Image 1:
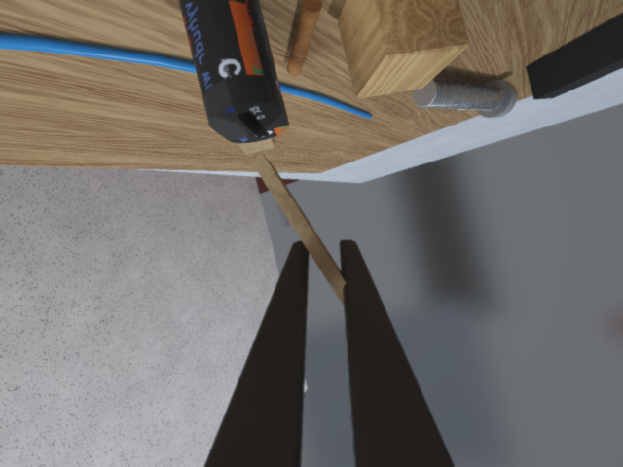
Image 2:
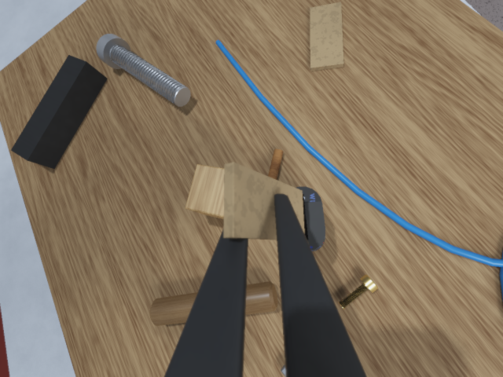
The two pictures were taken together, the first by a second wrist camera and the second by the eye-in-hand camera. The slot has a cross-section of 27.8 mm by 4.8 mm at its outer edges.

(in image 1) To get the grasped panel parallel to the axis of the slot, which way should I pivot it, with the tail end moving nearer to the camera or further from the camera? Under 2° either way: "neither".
Further
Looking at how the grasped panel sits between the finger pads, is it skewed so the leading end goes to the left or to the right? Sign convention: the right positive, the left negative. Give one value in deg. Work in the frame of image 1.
-31
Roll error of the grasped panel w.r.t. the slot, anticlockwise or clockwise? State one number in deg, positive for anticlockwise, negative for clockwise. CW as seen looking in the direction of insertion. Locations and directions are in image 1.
-3
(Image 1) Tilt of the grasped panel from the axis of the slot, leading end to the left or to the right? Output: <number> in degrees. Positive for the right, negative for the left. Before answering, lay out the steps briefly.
Leading end at (263, 164)
50 mm back along its center line: (339, 283)
If it were straight, that would be at (297, 300)
The difference has a component of 45.2 px to the right
At about 2.83 px/mm, that's 45.2 / 2.83 = 16.0 mm
Its tail end leans asin(16.0 / 50) = 19° that way, so its leading end points to the left
So: -19
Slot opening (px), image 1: (254, 126)
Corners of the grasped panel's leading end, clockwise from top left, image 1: (249, 158), (261, 151), (275, 168), (265, 174)
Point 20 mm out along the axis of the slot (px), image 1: (268, 180)
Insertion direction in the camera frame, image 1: [-0.24, -0.97, 0.00]
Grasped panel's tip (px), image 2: (299, 215)
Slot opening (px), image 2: (301, 216)
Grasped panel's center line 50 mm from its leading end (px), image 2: (249, 203)
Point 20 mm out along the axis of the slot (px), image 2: (298, 212)
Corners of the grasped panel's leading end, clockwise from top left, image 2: (295, 191), (302, 190), (305, 240), (297, 240)
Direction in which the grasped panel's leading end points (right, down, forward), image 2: [0.55, 0.17, 0.81]
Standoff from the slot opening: 14.3 mm
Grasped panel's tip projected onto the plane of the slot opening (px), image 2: (301, 218)
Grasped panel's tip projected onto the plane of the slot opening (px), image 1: (254, 125)
